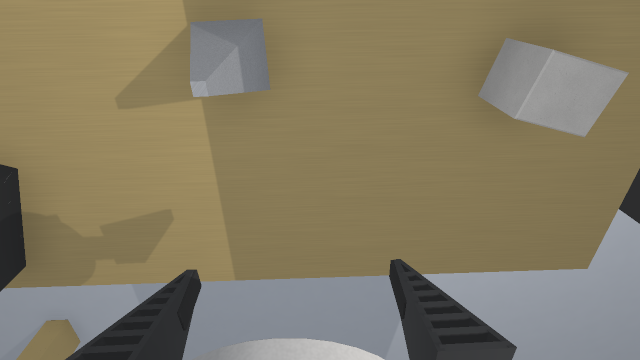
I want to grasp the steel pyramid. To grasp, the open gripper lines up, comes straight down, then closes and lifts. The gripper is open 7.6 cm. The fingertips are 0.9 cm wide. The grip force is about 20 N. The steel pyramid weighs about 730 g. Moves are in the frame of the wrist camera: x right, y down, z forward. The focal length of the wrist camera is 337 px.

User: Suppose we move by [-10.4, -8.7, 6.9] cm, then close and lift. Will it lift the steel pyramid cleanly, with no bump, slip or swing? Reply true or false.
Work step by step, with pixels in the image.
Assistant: Open fingertips: [67, 100] and [193, 95]
Their height above the table: 6.3 cm
Way in: a finger hits the steel pyramid at [192, 93].
Answer: false

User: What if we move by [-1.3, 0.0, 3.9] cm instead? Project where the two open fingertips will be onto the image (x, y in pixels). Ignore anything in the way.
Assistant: [201, 255] and [349, 248]

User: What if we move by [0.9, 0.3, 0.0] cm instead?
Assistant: [221, 286] and [411, 276]

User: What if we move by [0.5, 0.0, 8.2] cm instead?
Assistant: [253, 240] and [371, 234]

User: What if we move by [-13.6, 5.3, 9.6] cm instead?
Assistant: [50, 315] and [162, 309]

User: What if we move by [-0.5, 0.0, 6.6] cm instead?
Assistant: [231, 245] and [358, 239]
